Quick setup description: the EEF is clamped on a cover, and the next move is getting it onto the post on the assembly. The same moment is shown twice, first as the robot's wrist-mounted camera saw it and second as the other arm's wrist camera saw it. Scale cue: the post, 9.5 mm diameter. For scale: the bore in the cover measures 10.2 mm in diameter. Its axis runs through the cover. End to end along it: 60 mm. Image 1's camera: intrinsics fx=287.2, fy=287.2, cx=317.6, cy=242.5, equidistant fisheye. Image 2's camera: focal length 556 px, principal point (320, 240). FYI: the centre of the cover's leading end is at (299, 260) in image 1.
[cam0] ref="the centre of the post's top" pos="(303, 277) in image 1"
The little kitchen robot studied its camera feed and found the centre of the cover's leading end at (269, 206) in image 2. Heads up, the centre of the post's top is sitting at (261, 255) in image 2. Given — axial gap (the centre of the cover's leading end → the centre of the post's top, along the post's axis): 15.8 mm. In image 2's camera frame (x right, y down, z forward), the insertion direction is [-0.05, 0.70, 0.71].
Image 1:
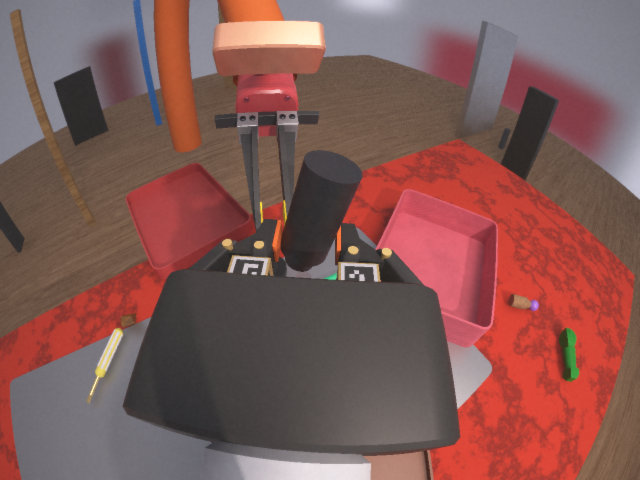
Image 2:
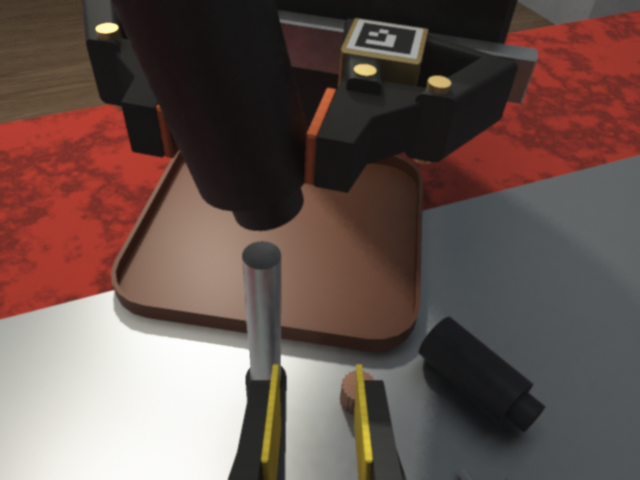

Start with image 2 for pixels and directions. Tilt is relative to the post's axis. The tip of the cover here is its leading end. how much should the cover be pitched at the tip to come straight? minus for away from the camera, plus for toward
-2°

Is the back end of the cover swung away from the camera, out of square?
Yes

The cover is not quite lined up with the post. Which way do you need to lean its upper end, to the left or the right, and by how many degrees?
To the right, 14°

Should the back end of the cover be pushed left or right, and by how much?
Right, 14°

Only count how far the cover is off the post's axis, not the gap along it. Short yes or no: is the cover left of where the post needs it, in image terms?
No

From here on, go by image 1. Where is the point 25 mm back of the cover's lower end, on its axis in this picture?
(311, 227)

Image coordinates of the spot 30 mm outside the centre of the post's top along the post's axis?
(302, 242)

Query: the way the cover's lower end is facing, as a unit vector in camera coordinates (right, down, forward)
[-0.28, 0.68, 0.68]

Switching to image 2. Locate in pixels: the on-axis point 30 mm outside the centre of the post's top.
(258, 154)

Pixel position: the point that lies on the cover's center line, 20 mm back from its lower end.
(242, 131)

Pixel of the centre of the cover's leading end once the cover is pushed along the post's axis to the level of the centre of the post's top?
(270, 255)

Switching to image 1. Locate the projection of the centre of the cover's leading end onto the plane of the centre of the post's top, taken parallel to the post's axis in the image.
(299, 277)
